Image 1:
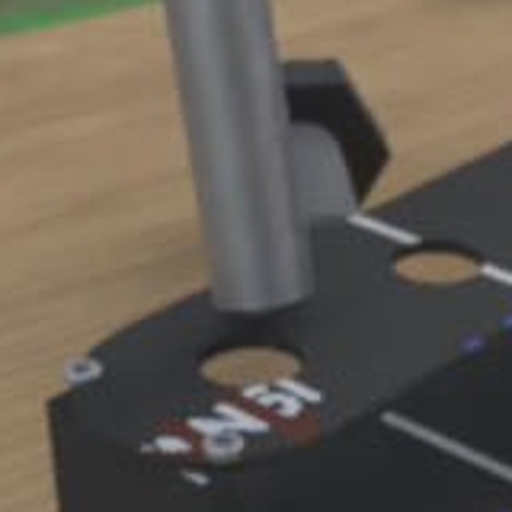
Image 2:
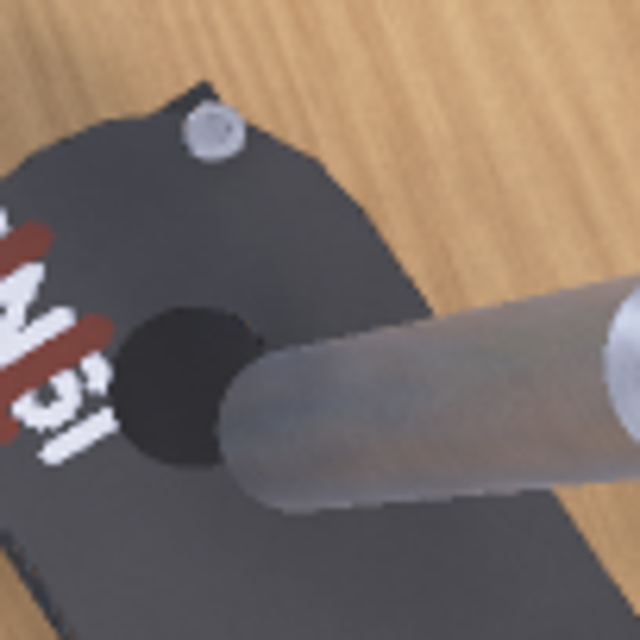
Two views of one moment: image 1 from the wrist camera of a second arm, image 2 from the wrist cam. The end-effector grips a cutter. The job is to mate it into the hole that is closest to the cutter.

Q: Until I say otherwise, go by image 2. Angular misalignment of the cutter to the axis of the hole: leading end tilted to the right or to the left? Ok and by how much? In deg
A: Left, 17°
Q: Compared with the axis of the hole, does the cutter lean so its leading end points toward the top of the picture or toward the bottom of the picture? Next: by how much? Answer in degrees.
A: Down, 3°
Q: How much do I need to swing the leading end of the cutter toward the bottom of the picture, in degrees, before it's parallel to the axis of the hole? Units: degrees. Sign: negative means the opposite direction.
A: -3
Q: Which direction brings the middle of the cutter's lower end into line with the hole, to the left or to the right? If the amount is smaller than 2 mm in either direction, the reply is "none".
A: Left
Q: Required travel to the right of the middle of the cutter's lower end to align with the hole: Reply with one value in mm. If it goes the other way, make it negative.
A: -6
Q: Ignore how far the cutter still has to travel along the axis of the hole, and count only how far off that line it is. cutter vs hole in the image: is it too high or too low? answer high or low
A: low
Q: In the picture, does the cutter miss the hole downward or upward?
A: It misses downward in the picture.
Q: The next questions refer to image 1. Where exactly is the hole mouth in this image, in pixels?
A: (250,359)
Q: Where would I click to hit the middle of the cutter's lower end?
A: (265,307)
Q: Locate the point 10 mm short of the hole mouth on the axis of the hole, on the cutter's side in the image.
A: (247,276)
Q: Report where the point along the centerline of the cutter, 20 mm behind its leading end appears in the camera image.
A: (236,125)
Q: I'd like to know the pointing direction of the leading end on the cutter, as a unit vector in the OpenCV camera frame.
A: [0.13, 0.95, 0.28]
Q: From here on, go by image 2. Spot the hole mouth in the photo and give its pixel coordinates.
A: (193,387)
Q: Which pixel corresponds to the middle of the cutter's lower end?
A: (289,431)
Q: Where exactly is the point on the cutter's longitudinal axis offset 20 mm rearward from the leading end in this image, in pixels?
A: (438,408)
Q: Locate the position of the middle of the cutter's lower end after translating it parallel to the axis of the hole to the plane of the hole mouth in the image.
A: (283,431)
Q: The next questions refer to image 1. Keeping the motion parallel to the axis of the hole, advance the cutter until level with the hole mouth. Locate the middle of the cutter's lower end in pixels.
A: (266,329)
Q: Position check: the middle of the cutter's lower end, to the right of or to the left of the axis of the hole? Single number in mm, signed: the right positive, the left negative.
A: +2
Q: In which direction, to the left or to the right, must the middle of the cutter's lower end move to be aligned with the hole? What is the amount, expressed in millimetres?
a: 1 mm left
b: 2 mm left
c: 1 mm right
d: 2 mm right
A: b
